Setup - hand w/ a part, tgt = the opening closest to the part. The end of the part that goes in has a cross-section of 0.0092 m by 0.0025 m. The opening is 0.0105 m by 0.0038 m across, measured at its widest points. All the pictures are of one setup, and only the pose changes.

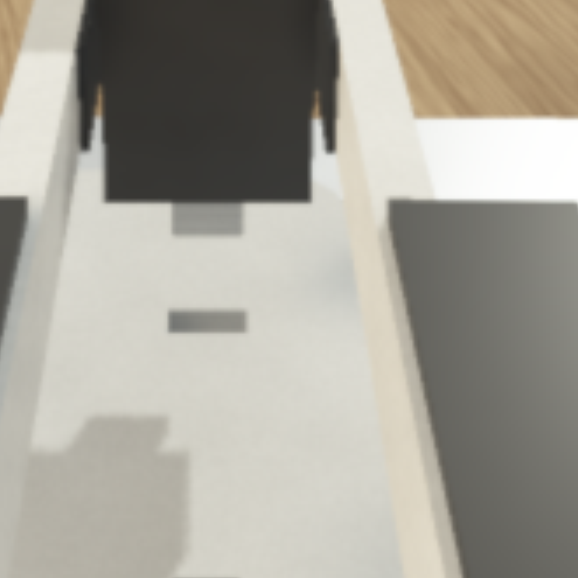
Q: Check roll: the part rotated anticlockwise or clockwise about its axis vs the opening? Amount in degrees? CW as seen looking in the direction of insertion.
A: 0 degrees

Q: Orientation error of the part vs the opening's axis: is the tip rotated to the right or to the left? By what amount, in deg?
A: 0 degrees
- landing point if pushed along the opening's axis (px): (207,321)

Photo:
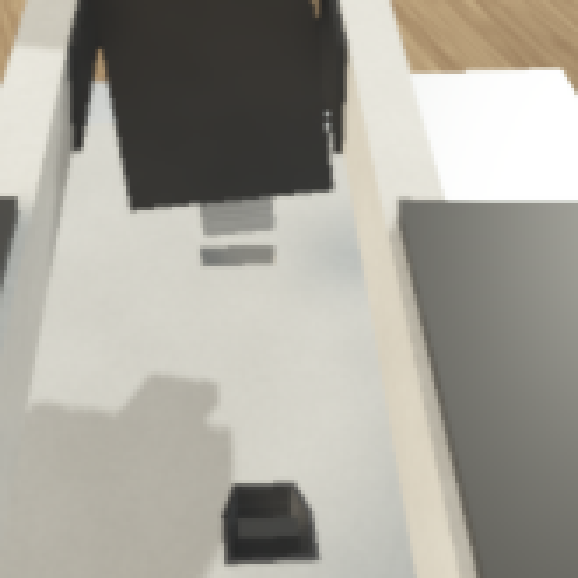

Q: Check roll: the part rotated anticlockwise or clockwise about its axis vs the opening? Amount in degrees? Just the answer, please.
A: clockwise, 3 degrees

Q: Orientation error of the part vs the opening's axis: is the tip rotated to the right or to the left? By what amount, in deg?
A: right, 7 degrees
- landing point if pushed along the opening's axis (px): (238,302)

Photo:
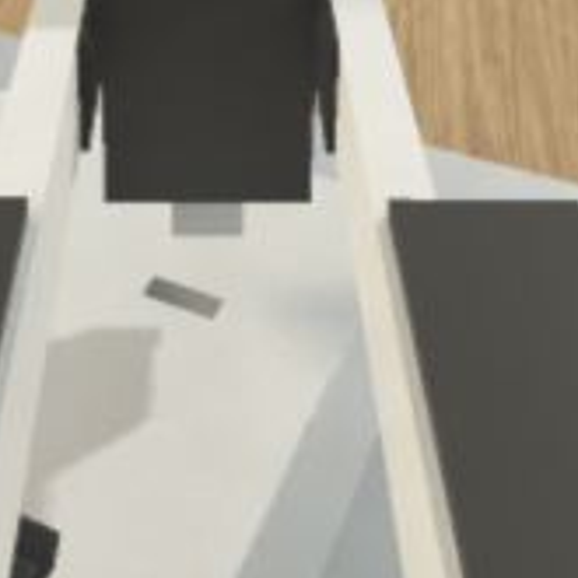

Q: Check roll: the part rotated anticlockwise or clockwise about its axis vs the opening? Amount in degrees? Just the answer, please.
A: anticlockwise, 25 degrees

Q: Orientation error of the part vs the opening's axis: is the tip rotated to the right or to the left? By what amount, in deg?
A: 0 degrees
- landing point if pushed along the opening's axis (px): (207,293)

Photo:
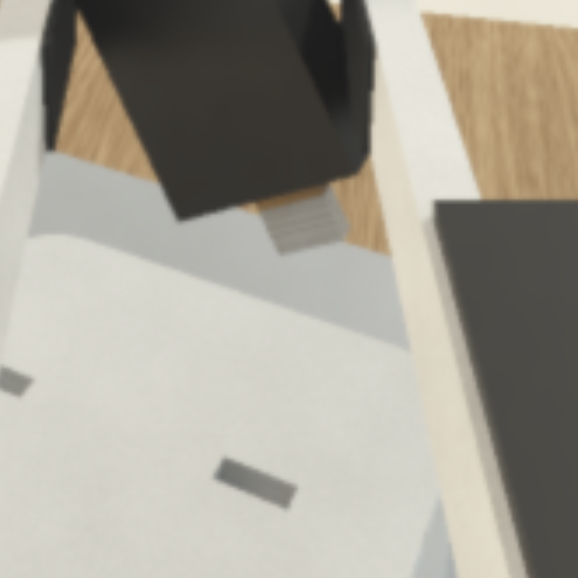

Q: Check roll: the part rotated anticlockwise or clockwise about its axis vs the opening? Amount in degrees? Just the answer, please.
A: anticlockwise, 1 degree

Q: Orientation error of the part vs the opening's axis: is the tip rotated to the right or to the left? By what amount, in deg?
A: right, 28 degrees
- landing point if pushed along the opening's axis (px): (301,491)

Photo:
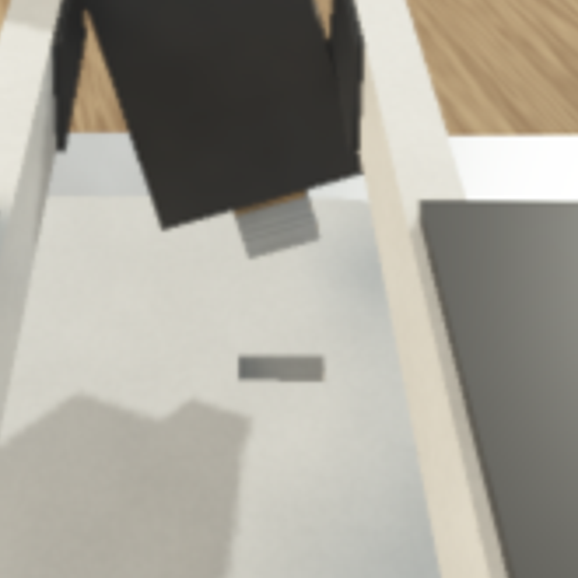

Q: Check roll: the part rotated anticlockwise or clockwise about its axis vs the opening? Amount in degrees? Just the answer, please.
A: 0 degrees

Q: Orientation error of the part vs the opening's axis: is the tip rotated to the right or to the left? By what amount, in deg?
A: right, 19 degrees
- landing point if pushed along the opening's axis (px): (282,327)

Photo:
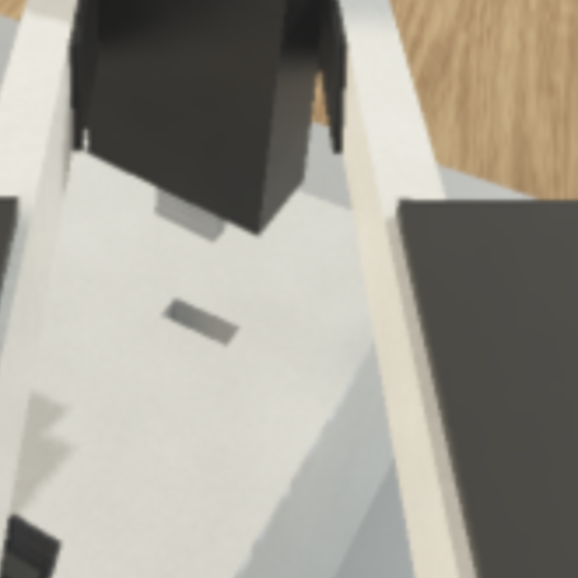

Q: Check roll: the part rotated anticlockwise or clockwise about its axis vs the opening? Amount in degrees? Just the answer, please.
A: 0 degrees

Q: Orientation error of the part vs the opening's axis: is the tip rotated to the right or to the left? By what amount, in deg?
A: left, 4 degrees
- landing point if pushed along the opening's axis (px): (189,333)

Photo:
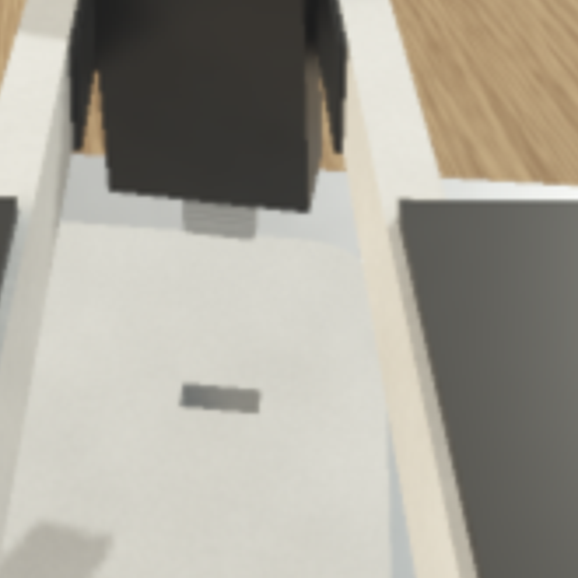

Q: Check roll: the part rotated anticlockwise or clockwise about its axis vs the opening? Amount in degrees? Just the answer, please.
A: clockwise, 6 degrees

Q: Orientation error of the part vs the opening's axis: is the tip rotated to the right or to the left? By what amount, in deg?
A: right, 2 degrees
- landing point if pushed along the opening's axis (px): (223,373)

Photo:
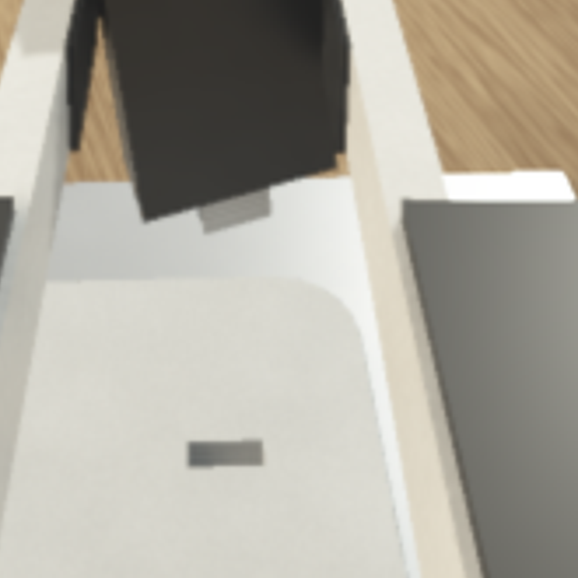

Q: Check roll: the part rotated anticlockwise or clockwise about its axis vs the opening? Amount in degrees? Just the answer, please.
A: anticlockwise, 13 degrees

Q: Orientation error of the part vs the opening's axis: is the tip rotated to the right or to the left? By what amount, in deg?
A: right, 7 degrees
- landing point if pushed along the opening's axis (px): (232,422)
